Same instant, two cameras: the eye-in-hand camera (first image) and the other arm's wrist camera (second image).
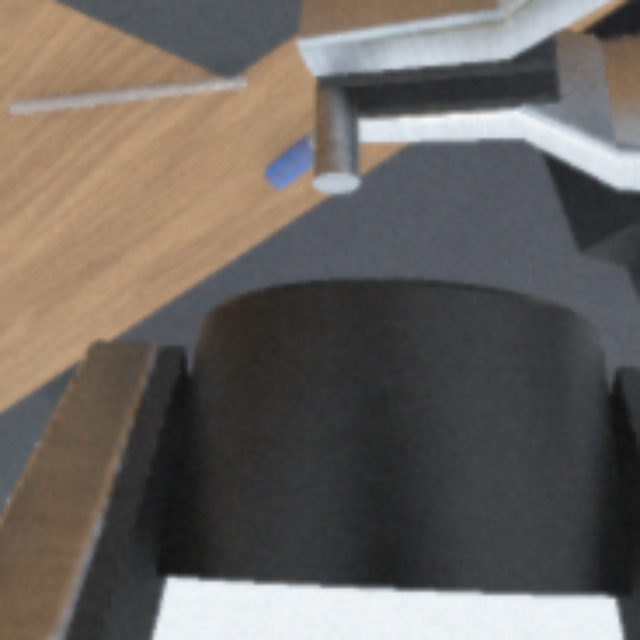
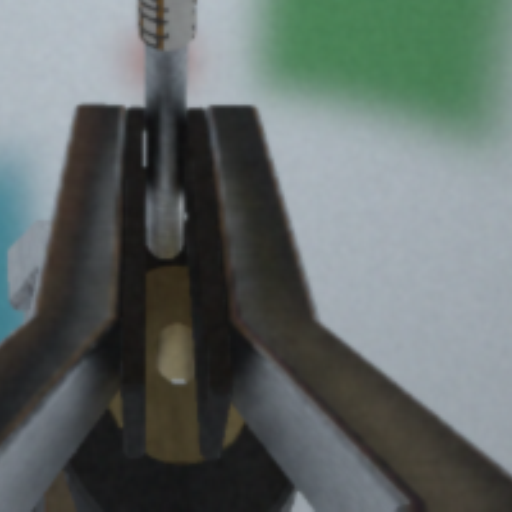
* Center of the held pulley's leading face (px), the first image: [399, 335]
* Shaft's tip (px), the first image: [336, 183]
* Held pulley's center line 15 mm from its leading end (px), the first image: [395, 504]
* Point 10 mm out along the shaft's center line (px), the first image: [335, 266]
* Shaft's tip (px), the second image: [164, 239]
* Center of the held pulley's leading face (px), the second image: [178, 352]
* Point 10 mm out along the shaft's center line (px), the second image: [164, 278]
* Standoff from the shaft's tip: 17.4 mm
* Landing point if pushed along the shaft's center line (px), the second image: [179, 285]
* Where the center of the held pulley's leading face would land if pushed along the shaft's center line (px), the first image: [393, 183]
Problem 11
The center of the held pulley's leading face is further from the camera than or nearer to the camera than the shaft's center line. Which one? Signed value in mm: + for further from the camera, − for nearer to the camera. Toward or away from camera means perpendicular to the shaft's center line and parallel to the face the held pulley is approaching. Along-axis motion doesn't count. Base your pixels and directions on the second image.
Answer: -6.4
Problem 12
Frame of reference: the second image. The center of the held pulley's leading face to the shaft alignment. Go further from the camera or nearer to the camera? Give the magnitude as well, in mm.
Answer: 6.4 mm further
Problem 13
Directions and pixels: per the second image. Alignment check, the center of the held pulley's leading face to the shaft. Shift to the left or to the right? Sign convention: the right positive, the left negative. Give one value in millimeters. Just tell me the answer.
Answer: -2.3
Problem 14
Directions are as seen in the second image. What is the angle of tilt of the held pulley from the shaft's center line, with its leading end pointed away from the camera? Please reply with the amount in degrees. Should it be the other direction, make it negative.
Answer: -5
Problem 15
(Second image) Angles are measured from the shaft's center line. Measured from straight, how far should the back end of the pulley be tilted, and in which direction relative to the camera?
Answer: 5°, toward the camera
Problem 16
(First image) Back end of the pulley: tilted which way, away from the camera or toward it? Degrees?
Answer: Away from the camera, 2°
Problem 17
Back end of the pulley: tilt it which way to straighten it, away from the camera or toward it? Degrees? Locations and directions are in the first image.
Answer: Toward the camera, 2°
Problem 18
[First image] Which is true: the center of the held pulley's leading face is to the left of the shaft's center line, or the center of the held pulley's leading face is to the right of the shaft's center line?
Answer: Right
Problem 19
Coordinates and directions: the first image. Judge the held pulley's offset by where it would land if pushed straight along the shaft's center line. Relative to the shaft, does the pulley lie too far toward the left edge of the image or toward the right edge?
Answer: It lies too far toward the right edge.
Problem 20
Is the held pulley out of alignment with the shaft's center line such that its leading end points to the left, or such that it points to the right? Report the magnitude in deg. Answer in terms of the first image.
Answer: 4° right
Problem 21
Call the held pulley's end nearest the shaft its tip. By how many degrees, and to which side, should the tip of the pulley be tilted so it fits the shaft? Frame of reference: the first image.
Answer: 4° to the left
